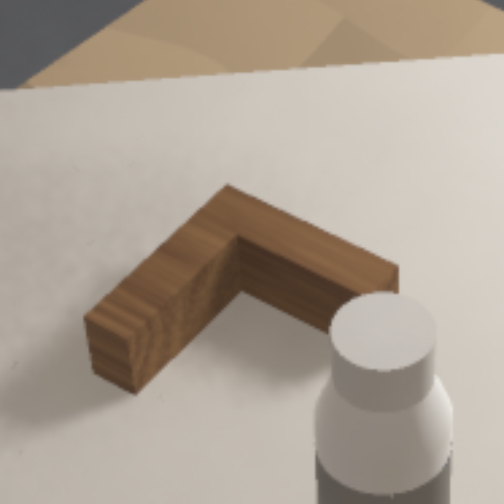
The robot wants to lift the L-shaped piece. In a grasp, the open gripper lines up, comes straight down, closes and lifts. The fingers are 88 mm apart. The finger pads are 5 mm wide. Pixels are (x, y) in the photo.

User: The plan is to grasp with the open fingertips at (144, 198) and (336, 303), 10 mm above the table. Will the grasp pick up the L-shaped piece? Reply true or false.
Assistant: false
